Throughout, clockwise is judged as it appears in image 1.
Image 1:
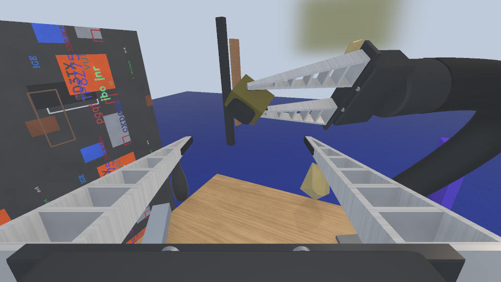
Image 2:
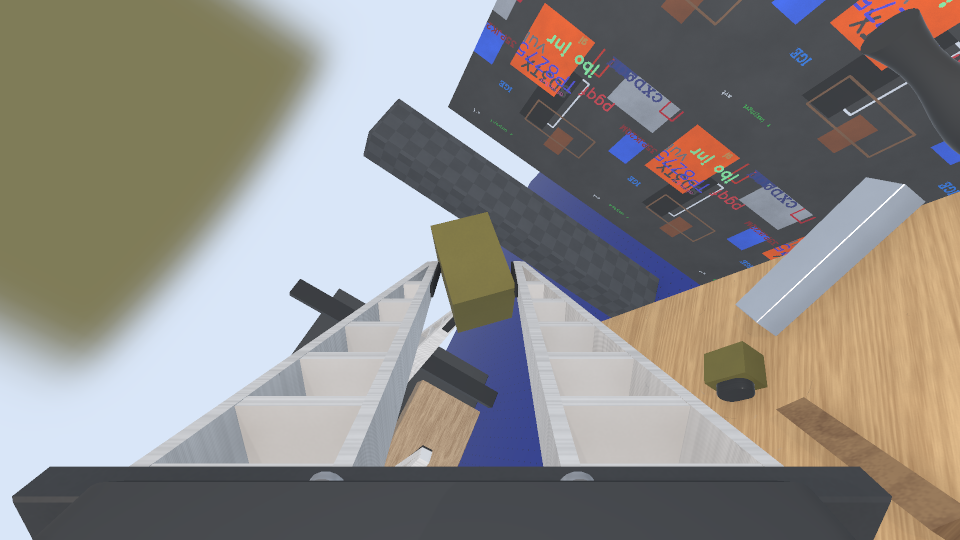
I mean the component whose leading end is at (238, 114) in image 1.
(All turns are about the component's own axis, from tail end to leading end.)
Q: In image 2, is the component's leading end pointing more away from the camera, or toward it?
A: Away
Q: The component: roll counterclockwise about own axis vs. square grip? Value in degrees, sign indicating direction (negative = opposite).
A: -17
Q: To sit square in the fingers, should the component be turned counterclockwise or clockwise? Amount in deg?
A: Counterclockwise, 17°
